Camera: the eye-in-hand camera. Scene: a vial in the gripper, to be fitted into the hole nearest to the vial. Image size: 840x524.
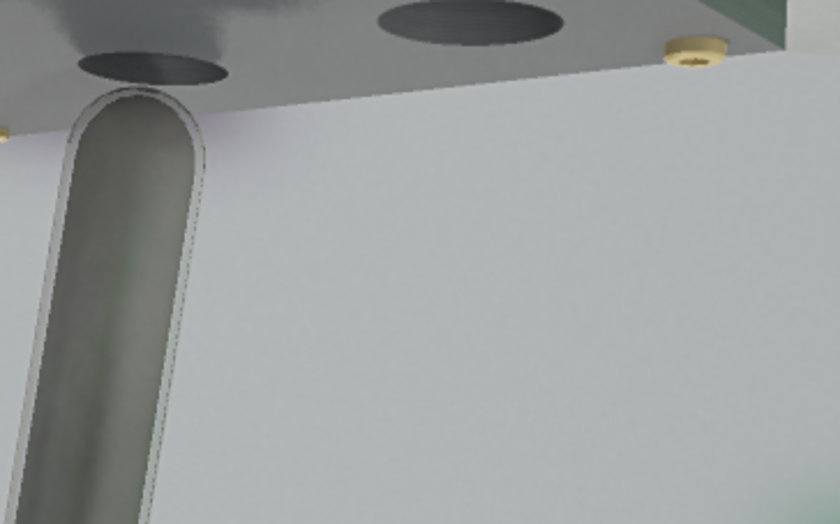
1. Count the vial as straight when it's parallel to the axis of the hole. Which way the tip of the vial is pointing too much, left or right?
It points too much to the right.

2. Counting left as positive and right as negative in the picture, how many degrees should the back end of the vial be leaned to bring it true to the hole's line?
-6°

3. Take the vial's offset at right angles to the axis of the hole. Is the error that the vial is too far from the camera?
No

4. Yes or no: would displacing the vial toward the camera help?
No

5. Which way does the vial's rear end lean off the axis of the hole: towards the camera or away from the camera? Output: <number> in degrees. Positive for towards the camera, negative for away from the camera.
-1

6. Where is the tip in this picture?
(147, 89)

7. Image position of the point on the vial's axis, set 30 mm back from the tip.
(98, 392)

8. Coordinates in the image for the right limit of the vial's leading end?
(161, 92)

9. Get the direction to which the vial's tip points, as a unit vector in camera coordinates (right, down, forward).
[0.16, -0.99, 0.03]

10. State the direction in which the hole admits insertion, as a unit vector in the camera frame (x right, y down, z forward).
[0.06, -1.00, 0.03]

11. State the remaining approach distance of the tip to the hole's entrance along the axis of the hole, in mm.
2.7 mm

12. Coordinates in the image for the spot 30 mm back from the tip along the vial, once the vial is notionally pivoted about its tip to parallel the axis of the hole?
(129, 396)

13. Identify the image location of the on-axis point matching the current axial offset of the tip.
(151, 96)

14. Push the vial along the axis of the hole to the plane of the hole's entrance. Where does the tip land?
(149, 61)

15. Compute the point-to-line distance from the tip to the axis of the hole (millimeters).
3.5 mm

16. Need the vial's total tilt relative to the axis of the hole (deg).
6°
